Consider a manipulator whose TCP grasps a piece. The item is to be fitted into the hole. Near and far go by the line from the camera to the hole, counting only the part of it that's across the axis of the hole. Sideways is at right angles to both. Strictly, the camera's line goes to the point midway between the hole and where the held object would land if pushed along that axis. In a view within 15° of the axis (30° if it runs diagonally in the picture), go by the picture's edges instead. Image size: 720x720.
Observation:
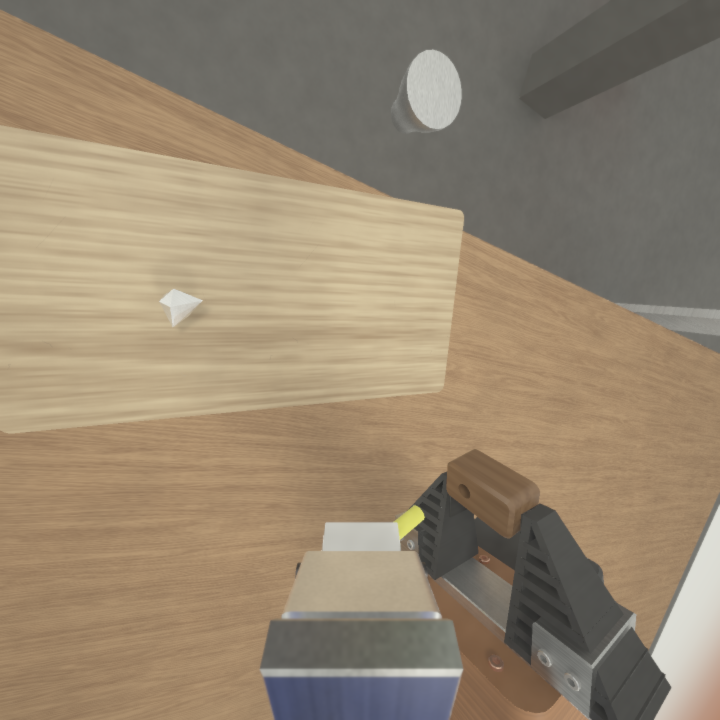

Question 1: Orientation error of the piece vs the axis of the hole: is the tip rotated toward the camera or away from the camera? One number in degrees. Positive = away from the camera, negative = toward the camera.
2
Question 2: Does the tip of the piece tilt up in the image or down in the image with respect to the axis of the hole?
up
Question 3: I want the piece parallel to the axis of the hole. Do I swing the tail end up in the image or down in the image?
up
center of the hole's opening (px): (464, 491)
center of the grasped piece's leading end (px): (418, 512)
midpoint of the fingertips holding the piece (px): (361, 539)
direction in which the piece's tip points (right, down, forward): [0.77, -0.30, 0.57]
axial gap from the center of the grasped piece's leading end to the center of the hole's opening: 22.6 mm
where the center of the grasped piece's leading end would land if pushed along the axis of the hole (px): (461, 487)
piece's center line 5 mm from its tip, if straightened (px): (407, 519)
